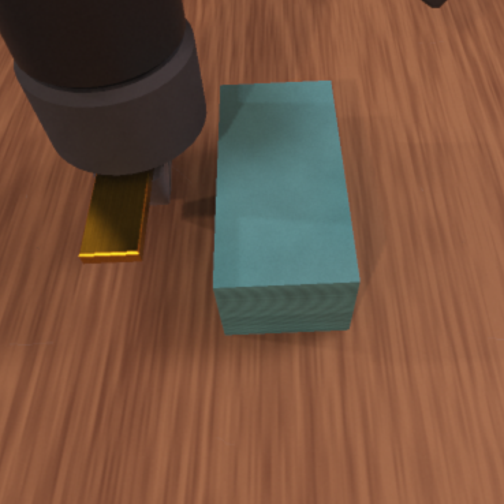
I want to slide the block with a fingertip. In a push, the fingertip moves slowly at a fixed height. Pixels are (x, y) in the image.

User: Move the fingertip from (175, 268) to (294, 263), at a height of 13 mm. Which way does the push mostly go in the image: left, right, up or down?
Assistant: right

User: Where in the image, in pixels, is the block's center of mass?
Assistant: (280, 200)

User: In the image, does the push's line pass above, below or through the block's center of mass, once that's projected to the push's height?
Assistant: Below it

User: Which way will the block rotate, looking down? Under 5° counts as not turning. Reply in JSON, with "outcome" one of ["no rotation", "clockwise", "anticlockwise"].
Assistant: {"outcome": "anticlockwise"}
